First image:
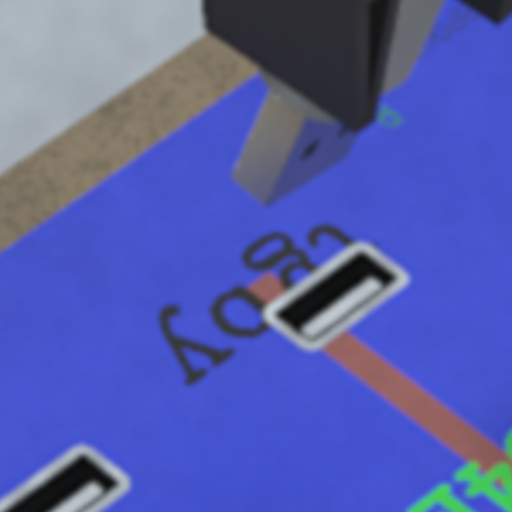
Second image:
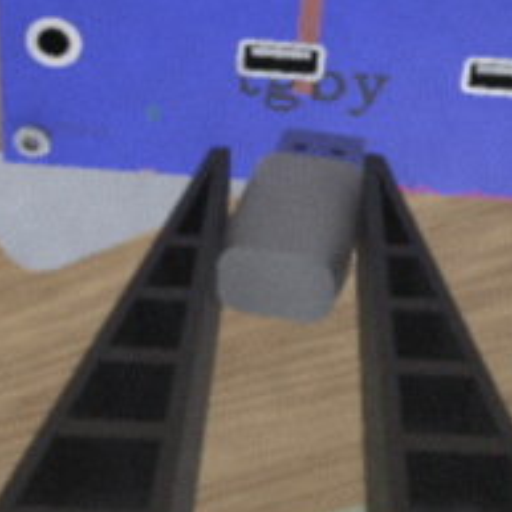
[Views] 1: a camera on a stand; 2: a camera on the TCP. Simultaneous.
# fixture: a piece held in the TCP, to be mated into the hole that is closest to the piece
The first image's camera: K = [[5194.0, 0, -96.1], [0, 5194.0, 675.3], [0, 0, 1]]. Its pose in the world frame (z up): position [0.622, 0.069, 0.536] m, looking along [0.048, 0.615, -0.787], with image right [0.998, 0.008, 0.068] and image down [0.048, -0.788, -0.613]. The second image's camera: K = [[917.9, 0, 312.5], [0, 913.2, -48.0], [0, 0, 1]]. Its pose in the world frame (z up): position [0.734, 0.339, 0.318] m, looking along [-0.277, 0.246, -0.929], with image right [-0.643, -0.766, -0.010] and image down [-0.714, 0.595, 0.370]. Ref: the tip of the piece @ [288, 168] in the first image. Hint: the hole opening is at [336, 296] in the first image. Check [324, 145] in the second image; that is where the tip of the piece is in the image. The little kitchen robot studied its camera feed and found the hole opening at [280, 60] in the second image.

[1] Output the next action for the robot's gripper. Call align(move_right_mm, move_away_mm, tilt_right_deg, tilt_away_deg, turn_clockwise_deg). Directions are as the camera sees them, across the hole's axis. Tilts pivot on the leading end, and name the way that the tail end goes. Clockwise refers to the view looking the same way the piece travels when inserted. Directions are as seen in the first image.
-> align(6.3, 4.7, -11, -5, 2)
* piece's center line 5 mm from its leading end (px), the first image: [306, 128]
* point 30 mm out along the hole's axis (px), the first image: [381, 66]
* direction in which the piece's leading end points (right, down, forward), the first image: [-0.26, 0.63, 0.73]
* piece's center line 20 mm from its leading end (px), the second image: [298, 218]
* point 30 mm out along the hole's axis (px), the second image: [271, 166]
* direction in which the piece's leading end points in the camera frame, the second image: [0.17, -0.25, 0.95]
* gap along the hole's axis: 20.1 mm
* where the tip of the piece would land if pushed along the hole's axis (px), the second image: [324, 77]
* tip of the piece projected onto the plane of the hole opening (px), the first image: [261, 320]
